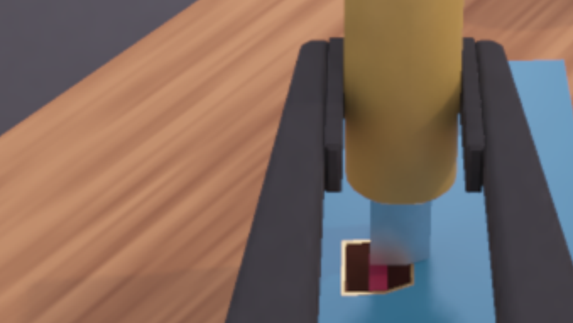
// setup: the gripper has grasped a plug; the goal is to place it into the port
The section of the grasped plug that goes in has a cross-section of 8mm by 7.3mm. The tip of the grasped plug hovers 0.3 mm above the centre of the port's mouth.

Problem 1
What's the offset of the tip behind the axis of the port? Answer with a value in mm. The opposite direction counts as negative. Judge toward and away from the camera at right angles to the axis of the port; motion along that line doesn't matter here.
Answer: +4

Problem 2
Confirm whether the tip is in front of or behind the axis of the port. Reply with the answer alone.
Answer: Behind

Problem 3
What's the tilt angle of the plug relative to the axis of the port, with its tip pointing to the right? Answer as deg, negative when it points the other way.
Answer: -2

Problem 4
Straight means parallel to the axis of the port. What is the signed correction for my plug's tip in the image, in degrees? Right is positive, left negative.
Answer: 2°

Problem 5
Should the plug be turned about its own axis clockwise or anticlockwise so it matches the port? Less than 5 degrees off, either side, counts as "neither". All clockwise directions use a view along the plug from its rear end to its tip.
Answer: neither

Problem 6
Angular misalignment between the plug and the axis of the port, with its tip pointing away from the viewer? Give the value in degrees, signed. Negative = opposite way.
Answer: 0
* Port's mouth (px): [377, 266]
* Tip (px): [399, 243]
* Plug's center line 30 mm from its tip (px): [402, 43]
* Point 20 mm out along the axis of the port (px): [371, 136]
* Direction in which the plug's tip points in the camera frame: [-0.01, 0.86, 0.51]
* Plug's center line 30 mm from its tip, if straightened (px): [392, 44]
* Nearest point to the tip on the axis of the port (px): [377, 264]
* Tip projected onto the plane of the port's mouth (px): [399, 245]
